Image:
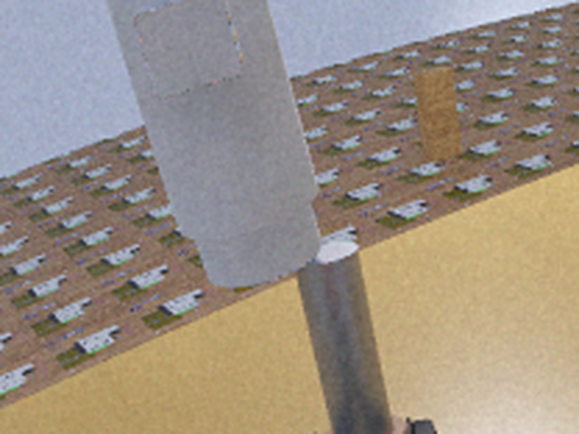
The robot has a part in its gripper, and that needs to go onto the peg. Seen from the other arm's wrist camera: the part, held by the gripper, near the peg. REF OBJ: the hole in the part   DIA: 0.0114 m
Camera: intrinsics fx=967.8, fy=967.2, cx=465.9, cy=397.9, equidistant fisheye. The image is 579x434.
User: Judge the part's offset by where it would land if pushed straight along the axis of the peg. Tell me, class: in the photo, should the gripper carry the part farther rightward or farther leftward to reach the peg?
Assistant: It should carry it farther rightward.
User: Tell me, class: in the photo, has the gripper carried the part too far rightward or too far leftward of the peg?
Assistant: It has carried it too far leftward.
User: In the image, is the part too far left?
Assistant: Yes
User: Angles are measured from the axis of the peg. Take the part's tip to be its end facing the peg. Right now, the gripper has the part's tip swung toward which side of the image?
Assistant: Right
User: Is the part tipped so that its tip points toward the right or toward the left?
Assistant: Its tip points toward the right.
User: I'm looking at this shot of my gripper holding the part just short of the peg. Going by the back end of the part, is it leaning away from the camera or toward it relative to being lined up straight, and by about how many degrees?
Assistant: Toward the camera, 4°
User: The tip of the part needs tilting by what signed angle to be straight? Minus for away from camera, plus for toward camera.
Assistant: +4°
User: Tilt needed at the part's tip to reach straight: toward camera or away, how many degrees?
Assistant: Toward, 4°
